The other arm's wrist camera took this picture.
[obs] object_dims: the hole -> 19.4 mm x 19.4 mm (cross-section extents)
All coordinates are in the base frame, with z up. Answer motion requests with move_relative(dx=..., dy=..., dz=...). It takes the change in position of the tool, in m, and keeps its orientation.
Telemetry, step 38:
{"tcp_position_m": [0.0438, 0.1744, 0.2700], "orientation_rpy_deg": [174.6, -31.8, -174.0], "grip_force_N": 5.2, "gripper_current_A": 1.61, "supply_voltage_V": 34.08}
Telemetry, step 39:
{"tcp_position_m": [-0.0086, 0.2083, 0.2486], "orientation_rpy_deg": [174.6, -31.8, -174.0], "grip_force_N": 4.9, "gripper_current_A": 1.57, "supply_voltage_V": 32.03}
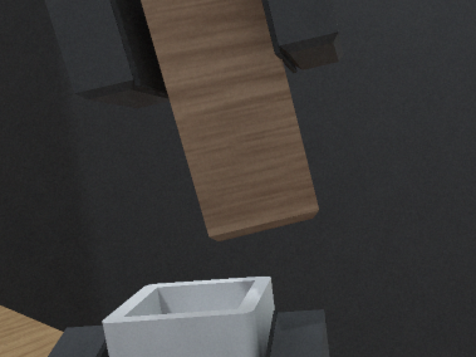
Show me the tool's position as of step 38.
[0.0438, 0.1744, 0.2700]
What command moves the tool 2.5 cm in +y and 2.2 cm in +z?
move_relative(dx=0.0000, dy=0.0250, dz=0.0220)
